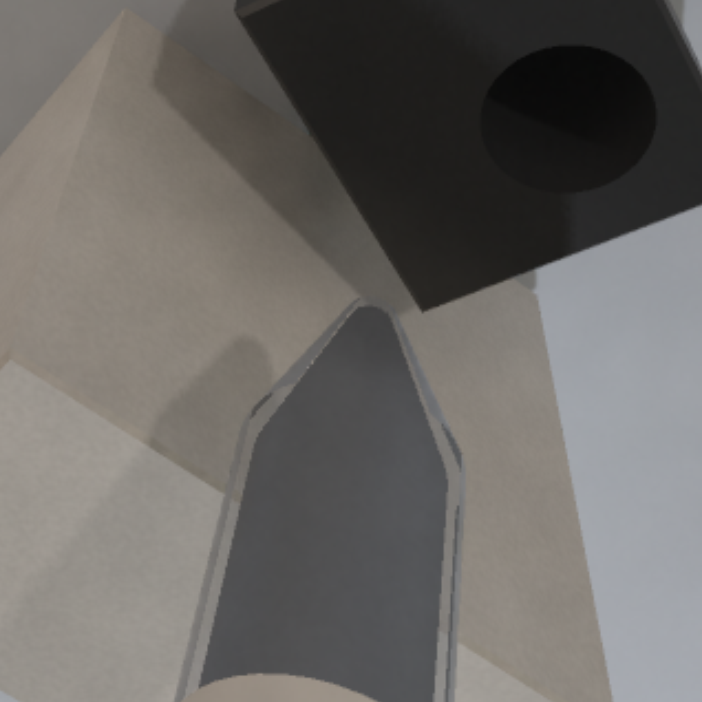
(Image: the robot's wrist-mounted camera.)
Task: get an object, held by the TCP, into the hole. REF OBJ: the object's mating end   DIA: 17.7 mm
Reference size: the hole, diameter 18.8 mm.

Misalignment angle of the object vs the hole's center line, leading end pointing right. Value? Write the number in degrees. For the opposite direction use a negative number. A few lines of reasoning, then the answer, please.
Leading end at (372, 315)
30 mm back along its center line: (325, 634)
If it were straight, that would be at (376, 624)
The difference has a component of 54.3 px left
At about 14.79 px/mm, that's 54.3 / 14.79 = 3.7 mm
Its rear end leans asin(3.7 / 30) = 7° that way, so its leading end points right
Answer: 7
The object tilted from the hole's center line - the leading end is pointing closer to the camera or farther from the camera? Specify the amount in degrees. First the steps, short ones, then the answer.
If it were straight, the object would be seen about 41° from end-on
It's seen about 44° from end-on
Its rear end leans 44 - 41 = 3° farther from the camera, so its leading end points closer to the camera
Answer: Closer, 3 degrees
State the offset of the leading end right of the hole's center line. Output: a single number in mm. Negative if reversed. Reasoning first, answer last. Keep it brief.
Leading end at (372, 315), hole at (567, 120)
Gap along the axis ≈ 31.2 mm
Pushed straight in, it lands at (368, 119)
Its miss has a component of 196.7 px left
Scale that way ≈ 9.31 px/mm
Offset = 196.7 / 9.31 = 21.1 mm
Answer: -21.1
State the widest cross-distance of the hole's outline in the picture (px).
177 px
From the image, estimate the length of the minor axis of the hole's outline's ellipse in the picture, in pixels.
147 px
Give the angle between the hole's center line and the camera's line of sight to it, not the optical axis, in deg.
34 degrees
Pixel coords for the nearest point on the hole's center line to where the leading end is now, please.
(620, 320)
